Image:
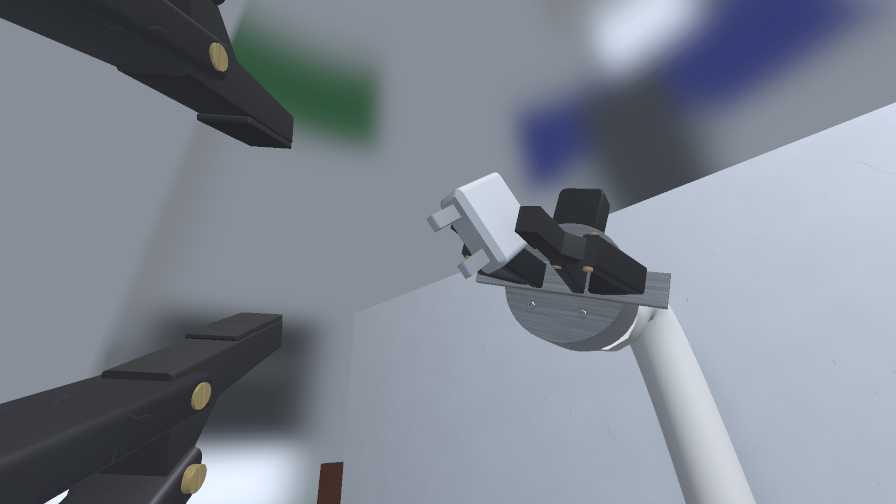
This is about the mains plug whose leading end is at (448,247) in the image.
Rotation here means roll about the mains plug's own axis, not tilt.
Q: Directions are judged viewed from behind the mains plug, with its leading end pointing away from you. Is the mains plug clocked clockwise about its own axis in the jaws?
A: yes

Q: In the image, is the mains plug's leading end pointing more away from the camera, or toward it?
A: toward

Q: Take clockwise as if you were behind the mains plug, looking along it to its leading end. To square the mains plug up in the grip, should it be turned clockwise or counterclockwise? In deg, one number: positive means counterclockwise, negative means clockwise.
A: 30
